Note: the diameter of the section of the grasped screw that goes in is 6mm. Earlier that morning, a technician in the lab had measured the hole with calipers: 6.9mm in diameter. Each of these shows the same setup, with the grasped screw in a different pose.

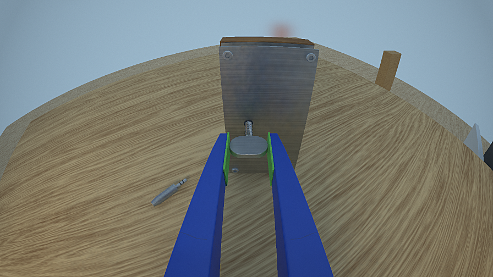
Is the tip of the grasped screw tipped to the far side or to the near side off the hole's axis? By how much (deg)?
0 degrees

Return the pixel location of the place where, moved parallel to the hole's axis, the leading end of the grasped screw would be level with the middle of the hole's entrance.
[248, 123]

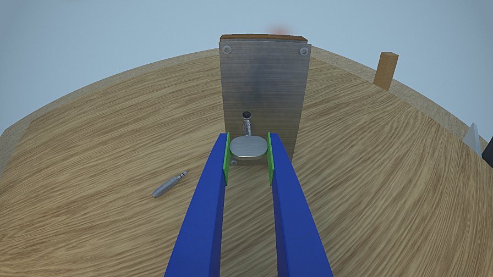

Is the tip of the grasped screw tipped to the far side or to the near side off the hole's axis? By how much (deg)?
near side, 7 degrees

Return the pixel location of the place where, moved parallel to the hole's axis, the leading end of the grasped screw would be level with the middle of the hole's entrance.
[246, 113]

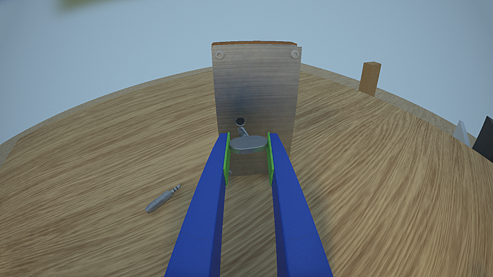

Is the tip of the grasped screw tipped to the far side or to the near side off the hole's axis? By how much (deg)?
far side, 8 degrees

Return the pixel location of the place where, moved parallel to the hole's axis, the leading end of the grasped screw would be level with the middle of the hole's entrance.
[240, 125]

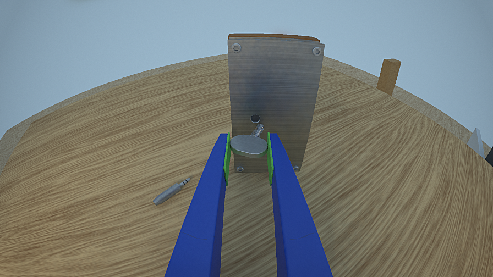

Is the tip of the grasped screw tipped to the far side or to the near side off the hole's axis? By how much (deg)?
far side, 4 degrees

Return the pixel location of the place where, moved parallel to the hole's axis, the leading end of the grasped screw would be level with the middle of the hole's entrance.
[260, 124]
